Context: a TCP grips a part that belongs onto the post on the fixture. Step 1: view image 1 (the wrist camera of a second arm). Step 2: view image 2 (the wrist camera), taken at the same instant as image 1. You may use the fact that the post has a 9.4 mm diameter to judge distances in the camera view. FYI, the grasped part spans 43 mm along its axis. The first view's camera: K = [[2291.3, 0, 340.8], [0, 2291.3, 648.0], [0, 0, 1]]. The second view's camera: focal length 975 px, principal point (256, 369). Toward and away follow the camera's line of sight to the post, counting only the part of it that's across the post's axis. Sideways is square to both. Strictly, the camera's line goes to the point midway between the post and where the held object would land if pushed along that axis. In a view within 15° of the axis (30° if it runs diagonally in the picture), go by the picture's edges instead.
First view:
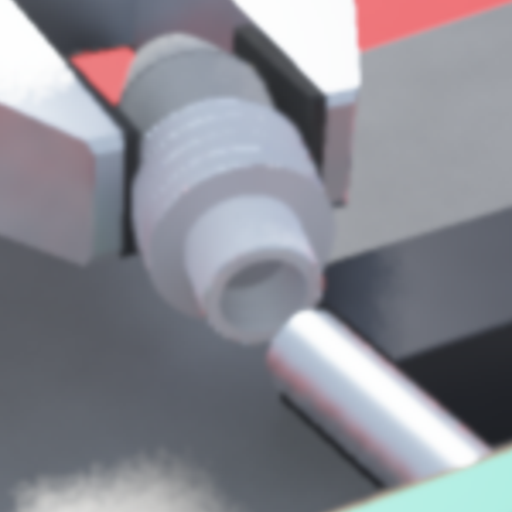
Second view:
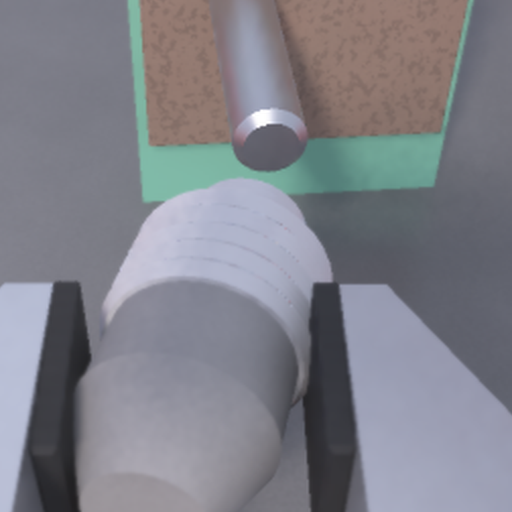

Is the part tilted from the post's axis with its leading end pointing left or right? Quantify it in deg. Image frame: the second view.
Right, 17 deg

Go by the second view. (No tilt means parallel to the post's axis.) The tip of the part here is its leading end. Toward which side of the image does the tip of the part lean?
Right

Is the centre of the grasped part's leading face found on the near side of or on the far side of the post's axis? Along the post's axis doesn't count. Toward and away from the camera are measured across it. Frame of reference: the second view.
Far side

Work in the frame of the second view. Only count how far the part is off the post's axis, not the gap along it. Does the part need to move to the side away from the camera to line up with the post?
No

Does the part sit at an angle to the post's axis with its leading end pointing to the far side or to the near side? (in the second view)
Far side

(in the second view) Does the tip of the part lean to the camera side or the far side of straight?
It leans to the far side, by 10°.

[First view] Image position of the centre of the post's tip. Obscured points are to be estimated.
(296, 345)

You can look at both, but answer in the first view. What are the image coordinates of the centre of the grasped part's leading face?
(263, 296)

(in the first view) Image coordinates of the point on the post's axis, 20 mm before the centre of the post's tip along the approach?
(194, 256)

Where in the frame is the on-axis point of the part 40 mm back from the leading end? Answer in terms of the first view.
(177, 88)

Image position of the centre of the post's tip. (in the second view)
(271, 147)

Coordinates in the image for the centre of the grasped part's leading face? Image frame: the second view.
(248, 228)

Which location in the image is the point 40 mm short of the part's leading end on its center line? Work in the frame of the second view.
(154, 491)

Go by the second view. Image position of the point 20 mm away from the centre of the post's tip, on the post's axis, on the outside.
(294, 260)

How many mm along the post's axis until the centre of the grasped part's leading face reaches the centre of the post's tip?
12.2 mm

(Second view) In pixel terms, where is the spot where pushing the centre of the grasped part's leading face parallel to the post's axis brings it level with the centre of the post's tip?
(237, 162)

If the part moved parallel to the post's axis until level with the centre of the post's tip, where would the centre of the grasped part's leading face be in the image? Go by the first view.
(326, 350)

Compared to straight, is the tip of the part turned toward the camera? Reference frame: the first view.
Yes
